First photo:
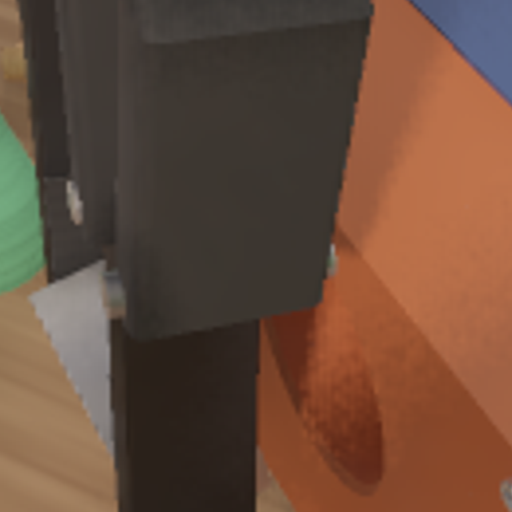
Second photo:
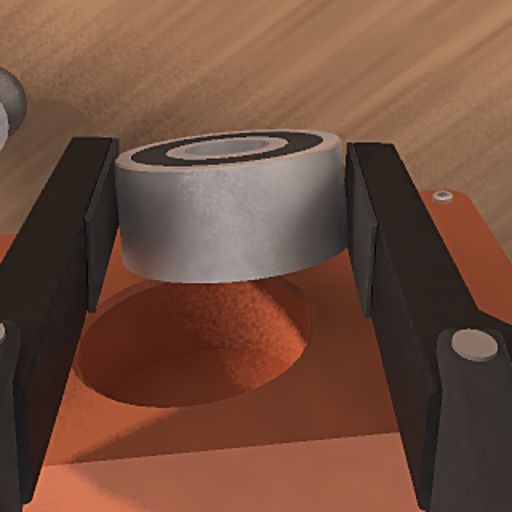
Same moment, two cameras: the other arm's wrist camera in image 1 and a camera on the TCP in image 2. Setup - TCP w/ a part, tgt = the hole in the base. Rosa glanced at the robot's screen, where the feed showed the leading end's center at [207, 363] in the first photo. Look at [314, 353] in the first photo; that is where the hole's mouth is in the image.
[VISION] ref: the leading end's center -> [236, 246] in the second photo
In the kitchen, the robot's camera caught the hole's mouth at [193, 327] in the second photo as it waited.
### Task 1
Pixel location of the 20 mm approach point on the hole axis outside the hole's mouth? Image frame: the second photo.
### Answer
[178, 215]

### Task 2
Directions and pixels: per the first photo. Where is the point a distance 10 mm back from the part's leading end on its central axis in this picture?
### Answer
[139, 398]

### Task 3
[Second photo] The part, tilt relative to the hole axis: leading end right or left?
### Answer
left

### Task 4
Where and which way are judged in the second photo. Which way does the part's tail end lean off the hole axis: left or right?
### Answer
right

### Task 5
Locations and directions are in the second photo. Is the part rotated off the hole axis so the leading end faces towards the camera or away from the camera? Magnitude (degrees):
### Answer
11° towards

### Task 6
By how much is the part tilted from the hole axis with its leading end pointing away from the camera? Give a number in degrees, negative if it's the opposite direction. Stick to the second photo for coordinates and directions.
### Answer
-11

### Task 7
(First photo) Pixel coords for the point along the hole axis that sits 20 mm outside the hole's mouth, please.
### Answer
[173, 407]

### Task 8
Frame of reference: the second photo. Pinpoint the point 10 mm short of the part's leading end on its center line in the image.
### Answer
[230, 186]

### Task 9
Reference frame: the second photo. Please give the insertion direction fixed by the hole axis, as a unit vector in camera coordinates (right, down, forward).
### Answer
[0.11, 0.97, 0.21]

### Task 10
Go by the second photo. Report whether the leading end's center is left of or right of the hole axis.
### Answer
right

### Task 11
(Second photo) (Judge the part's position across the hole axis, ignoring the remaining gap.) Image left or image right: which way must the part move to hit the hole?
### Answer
Image left

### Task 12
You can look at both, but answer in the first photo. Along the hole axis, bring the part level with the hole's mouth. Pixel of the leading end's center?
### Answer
[289, 333]

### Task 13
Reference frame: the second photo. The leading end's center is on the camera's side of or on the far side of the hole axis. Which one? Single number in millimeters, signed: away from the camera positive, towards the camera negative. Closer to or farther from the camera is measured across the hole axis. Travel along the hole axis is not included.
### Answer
2.5

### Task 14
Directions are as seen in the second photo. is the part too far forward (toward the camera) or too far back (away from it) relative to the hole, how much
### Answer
too far back, 2.5 mm

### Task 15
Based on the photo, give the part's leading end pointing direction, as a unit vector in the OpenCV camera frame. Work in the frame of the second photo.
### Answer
[0.09, 1.00, 0.02]

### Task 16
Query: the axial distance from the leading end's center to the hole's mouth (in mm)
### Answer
12.0

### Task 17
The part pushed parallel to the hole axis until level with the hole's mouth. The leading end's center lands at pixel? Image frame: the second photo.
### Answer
[244, 311]

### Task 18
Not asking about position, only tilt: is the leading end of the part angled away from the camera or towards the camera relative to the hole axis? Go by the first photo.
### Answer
towards

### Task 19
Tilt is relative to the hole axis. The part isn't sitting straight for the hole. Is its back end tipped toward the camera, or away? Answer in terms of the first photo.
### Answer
Away
